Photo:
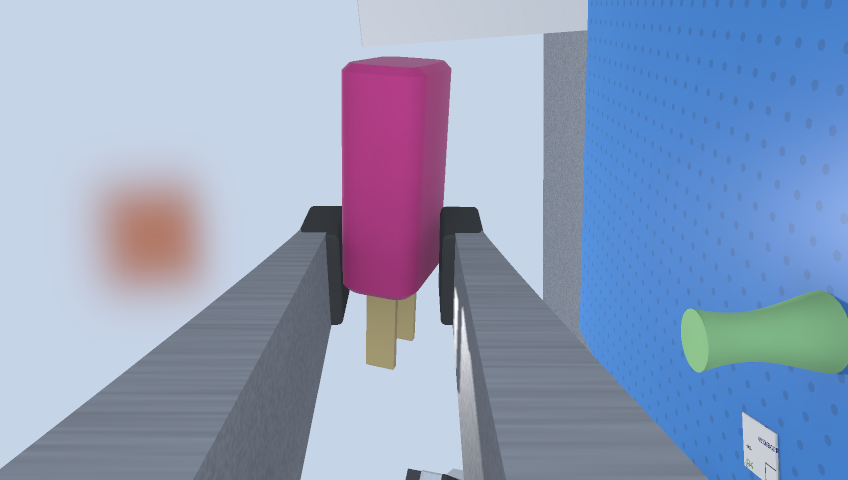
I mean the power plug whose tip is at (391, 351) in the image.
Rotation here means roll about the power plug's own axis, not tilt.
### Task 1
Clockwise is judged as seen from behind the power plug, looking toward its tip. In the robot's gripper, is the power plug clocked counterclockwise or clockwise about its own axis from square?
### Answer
Clockwise
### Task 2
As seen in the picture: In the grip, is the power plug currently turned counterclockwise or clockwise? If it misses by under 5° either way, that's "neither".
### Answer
Clockwise
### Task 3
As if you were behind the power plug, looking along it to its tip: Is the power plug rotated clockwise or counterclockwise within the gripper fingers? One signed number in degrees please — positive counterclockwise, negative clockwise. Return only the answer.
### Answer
-18
